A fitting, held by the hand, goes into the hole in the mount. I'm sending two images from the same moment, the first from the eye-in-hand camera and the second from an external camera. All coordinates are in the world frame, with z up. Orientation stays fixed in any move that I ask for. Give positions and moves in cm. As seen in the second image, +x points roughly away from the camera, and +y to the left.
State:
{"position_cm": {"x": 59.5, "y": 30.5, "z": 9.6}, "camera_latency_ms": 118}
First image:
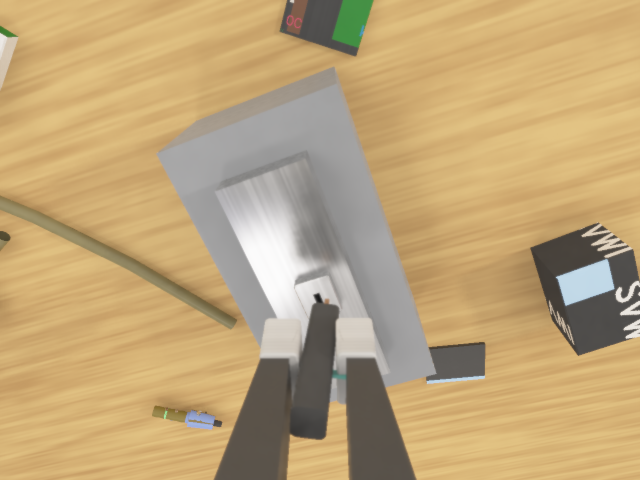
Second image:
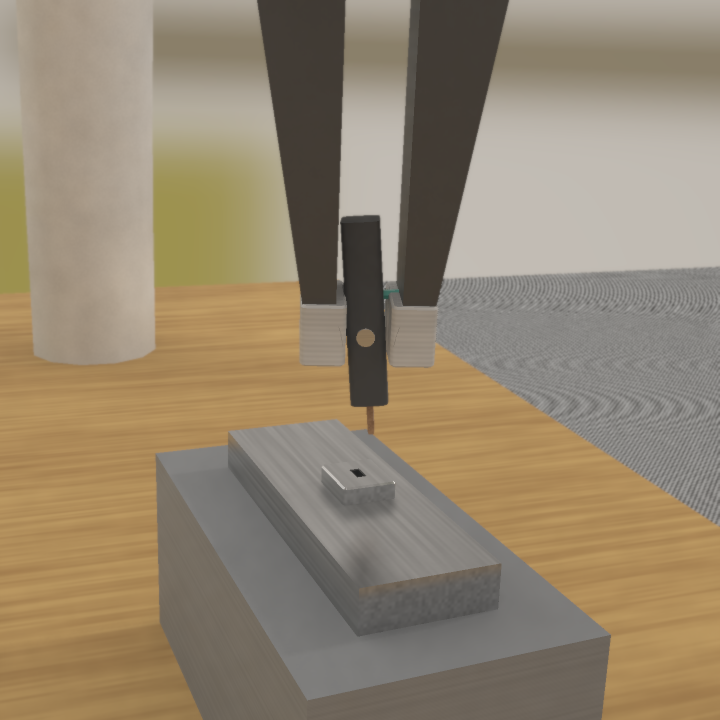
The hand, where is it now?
{"x": 59.5, "y": 30.5, "z": 9.6}
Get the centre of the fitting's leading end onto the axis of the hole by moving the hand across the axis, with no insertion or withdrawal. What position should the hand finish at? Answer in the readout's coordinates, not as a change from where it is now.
{"x": 59.1, "y": 30.8, "z": 9.6}
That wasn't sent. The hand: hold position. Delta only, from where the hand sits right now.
{"x": 0.0, "y": 0.0, "z": 0.0}
